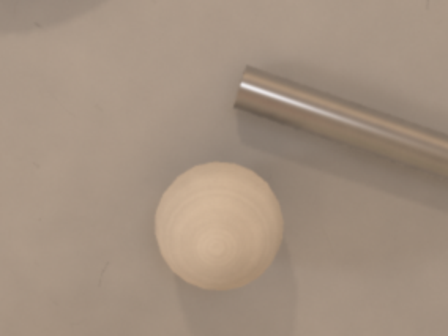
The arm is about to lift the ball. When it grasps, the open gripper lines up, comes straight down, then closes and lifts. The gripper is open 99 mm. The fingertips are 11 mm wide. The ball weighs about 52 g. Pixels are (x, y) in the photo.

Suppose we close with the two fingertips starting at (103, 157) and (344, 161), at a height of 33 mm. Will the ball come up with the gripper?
No.
